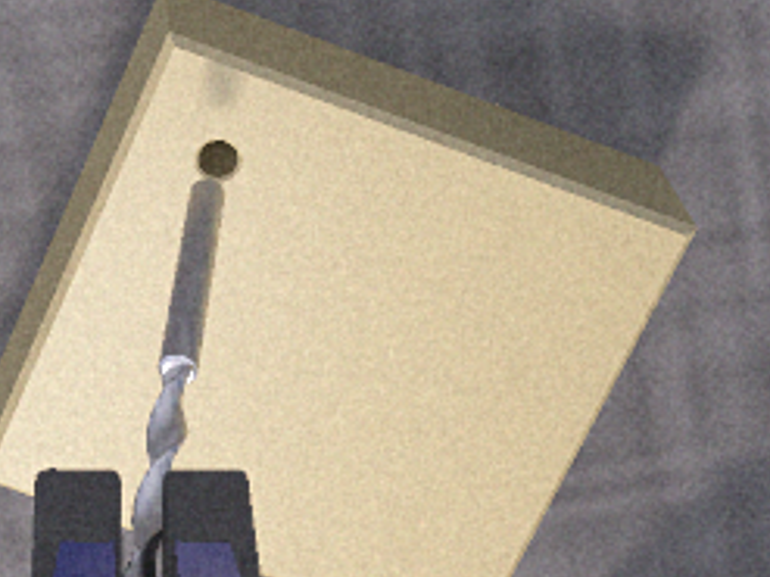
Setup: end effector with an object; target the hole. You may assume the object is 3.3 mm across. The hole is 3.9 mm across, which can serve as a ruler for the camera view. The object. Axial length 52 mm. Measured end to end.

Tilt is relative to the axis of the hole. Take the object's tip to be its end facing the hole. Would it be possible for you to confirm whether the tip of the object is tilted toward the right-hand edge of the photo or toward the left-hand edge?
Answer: It is tilted toward the right-hand edge.
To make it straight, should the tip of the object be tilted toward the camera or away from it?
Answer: The tip should be tilted 12° away from the camera.
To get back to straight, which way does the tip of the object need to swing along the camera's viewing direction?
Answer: Away from the camera
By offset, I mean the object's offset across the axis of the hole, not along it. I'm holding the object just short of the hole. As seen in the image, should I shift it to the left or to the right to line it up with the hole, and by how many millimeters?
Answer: To the right, 1.3 mm
